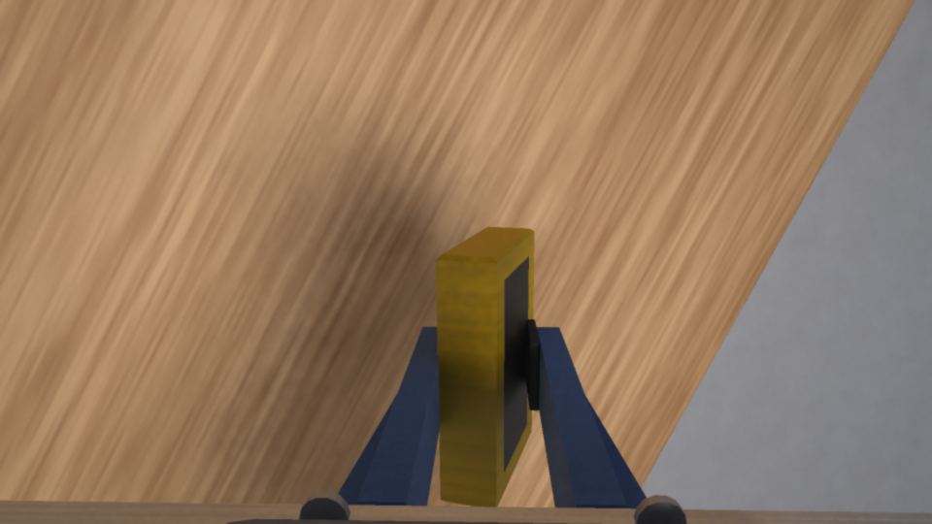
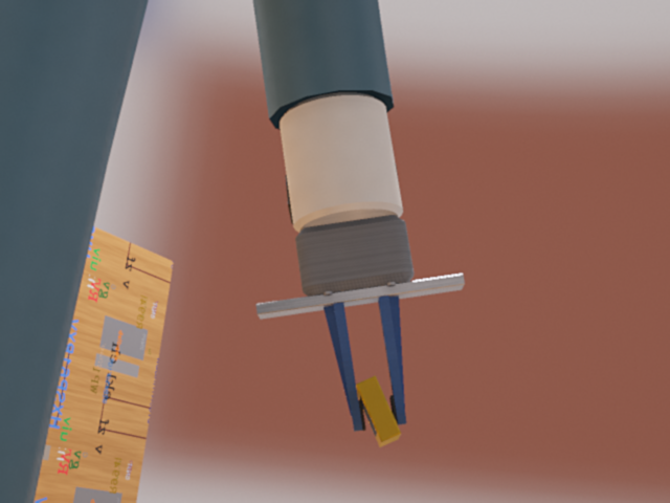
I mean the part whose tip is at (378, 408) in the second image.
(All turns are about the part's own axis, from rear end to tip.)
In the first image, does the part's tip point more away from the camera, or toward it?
Away

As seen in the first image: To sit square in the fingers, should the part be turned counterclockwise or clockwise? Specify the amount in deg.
Counterclockwise, 15.3 degrees
